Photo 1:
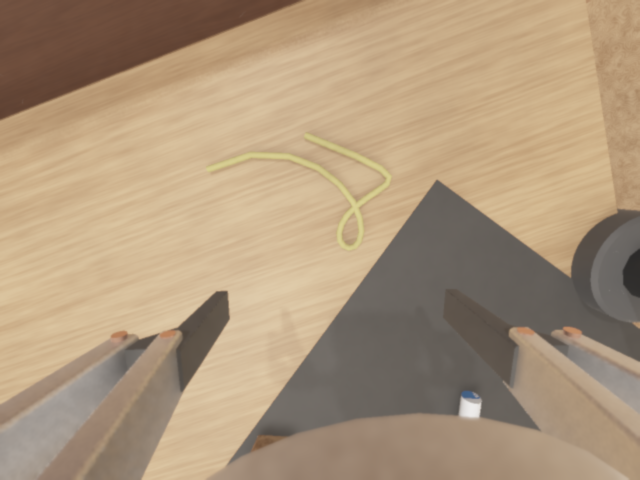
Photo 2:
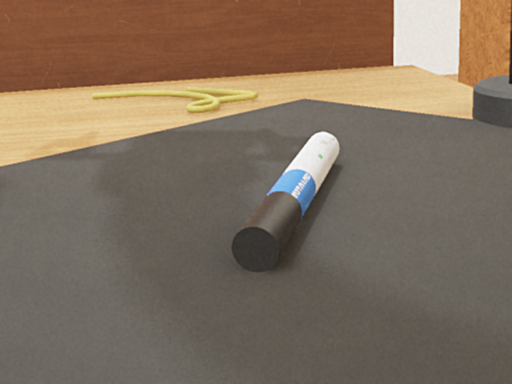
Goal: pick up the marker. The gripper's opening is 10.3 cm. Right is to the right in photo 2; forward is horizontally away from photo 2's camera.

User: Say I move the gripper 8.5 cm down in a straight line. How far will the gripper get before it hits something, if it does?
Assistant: All the way
